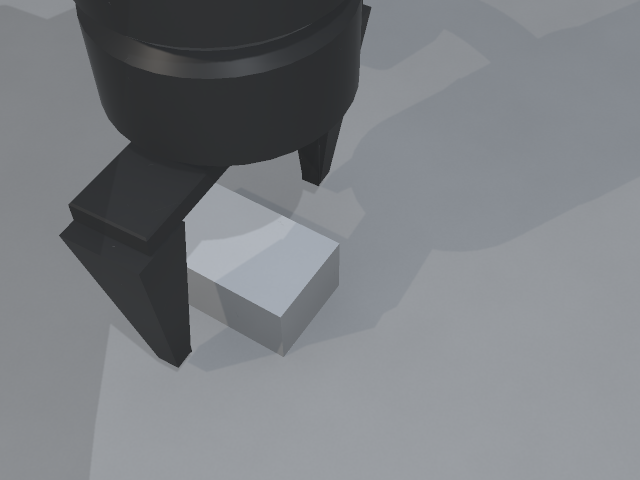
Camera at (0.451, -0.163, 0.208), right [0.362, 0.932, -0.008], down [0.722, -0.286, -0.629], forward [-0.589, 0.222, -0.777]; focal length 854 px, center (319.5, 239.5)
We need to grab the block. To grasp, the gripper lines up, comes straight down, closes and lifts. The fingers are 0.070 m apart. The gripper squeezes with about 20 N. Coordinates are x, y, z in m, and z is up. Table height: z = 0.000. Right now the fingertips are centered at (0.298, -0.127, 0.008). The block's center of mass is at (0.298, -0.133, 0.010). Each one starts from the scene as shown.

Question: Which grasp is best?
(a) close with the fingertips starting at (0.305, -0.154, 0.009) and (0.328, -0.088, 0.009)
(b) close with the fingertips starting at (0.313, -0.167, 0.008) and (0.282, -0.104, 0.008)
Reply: (b)

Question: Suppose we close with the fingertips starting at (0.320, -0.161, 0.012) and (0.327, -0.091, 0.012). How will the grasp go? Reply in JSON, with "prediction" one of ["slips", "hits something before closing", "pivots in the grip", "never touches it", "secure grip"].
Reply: {"prediction": "slips"}

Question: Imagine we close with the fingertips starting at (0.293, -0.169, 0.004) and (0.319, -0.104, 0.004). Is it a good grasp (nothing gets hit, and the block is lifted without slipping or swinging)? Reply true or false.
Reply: false

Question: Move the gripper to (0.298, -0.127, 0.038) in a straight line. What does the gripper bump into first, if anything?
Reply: Nothing

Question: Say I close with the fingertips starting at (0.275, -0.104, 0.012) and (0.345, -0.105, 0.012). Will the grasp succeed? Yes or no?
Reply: No

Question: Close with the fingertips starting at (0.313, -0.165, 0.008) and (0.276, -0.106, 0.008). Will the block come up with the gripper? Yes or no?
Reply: Yes
